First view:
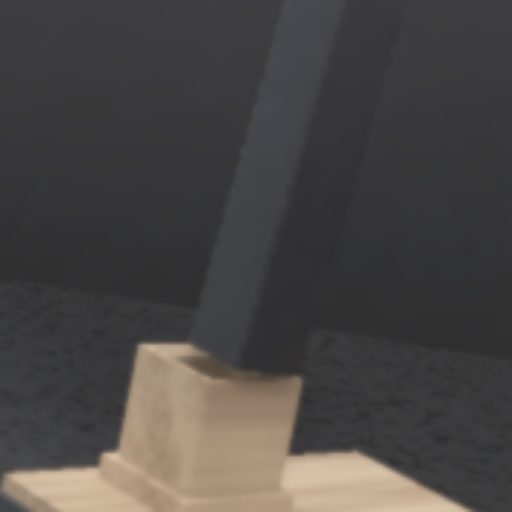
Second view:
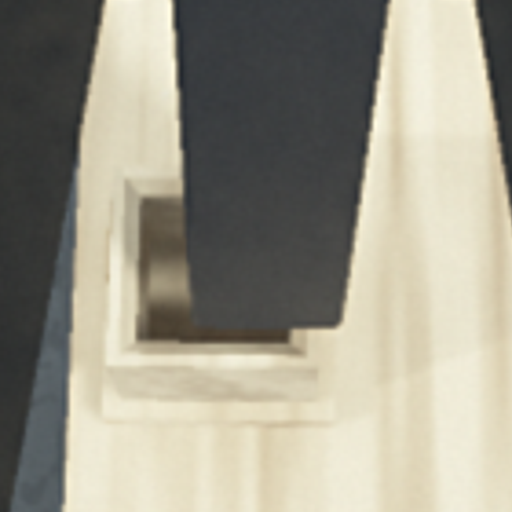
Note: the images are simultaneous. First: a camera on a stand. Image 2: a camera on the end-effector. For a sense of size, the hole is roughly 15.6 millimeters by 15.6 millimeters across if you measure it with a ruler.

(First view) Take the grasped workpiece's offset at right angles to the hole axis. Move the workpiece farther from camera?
Yes
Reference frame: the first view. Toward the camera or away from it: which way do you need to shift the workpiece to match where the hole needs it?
Away
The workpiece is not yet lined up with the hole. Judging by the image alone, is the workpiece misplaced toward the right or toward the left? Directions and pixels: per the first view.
Toward the right
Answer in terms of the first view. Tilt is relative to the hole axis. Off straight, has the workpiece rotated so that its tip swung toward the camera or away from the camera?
Toward the camera
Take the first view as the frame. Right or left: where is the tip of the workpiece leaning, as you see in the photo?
left
